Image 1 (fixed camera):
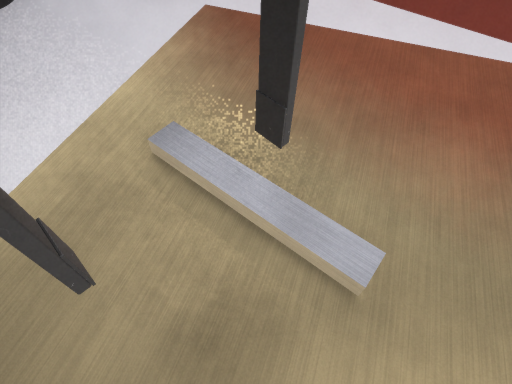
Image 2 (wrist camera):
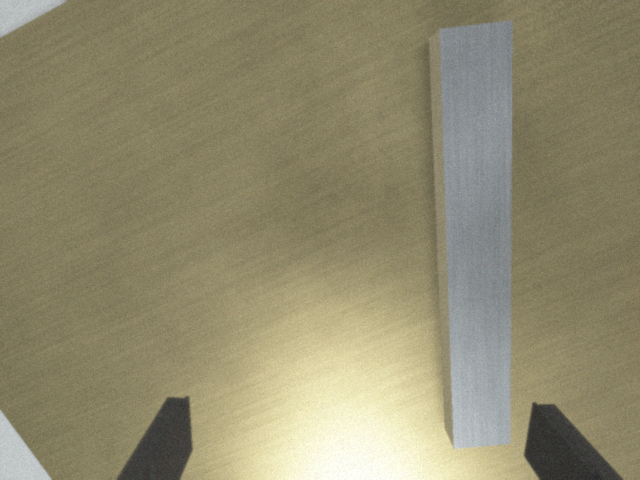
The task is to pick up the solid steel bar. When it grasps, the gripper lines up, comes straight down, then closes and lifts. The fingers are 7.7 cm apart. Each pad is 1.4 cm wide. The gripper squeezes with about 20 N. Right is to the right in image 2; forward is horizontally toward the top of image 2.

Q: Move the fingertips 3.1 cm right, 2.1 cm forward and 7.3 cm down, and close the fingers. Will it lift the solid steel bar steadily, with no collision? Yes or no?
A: Yes

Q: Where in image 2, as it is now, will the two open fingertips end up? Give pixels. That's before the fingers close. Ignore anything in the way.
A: [324, 251] and [516, 254]

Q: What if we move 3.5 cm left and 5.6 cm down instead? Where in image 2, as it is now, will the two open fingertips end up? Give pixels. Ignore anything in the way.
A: [146, 318] and [354, 322]

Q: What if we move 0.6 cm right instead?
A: [217, 423] and [553, 429]

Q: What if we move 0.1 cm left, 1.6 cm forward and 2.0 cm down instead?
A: [208, 319] and [493, 324]

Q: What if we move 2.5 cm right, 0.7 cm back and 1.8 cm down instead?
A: [305, 399] and [582, 404]
